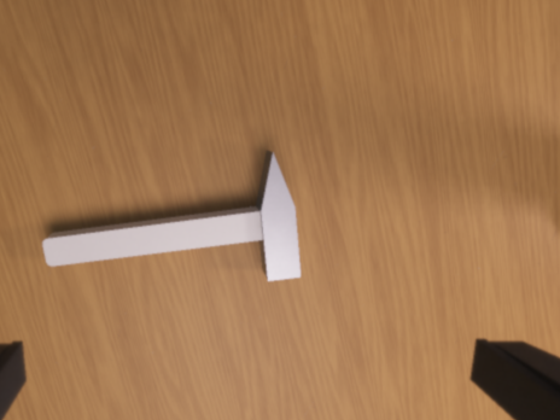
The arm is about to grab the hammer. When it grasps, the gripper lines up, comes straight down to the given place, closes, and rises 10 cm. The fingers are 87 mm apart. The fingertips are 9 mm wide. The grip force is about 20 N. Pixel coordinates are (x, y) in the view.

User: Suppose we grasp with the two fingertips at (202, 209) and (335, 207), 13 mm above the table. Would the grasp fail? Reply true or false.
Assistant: false
